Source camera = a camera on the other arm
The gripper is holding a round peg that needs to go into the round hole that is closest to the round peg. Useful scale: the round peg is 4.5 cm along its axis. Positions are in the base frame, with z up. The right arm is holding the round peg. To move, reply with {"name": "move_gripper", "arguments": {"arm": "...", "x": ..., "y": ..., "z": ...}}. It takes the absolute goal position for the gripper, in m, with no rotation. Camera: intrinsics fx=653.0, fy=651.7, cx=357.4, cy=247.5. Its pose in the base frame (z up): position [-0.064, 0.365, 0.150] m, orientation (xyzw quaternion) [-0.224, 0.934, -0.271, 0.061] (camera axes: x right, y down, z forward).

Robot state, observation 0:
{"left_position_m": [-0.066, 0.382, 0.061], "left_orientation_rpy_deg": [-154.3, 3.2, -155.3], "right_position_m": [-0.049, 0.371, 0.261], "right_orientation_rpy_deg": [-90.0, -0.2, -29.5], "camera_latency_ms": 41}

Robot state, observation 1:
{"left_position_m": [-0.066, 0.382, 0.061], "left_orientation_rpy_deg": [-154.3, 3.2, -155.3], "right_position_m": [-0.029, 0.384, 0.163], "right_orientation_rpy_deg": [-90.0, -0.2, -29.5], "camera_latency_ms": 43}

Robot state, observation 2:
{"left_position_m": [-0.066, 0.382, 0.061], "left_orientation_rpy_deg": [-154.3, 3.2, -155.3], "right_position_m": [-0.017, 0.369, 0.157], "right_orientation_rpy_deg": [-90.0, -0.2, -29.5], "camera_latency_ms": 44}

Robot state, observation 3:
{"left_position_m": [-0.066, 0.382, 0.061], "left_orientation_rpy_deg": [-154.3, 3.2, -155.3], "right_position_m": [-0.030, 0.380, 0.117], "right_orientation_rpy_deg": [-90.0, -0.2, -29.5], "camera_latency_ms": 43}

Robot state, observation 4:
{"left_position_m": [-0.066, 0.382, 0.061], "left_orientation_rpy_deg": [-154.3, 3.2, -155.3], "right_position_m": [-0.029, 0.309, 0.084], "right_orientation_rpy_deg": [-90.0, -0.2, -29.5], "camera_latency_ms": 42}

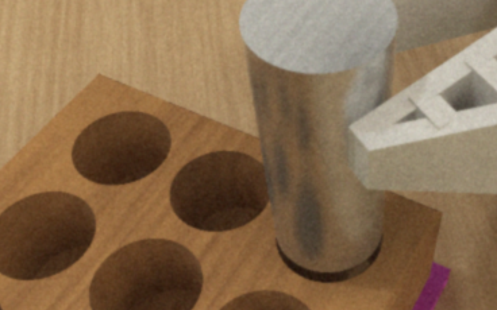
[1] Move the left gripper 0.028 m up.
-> {"name": "move_gripper", "arguments": {"arm": "left", "x": -0.066, "y": 0.382, "z": 0.089}}
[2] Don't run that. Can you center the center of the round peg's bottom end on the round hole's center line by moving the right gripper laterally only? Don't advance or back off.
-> {"name": "move_gripper", "arguments": {"arm": "right", "x": -0.029, "y": 0.309, "z": 0.084}}
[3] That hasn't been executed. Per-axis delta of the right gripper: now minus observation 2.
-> [-0.012, -0.060, -0.073]
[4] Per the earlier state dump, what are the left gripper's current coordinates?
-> [-0.066, 0.382, 0.061]
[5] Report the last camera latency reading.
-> 42 ms
